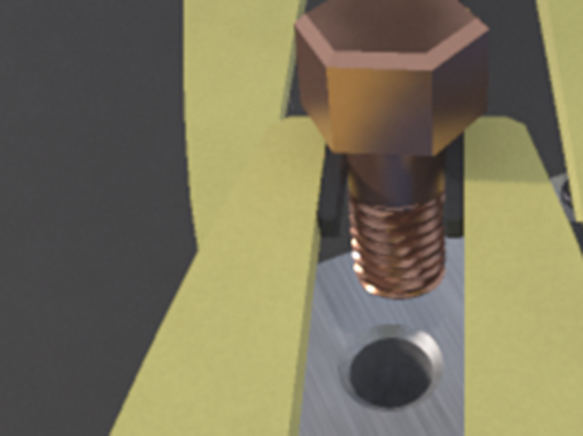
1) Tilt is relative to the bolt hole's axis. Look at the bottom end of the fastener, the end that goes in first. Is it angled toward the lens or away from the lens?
toward
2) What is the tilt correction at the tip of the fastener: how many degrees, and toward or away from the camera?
10.4° away from the camera
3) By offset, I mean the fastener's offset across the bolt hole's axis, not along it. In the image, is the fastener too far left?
No
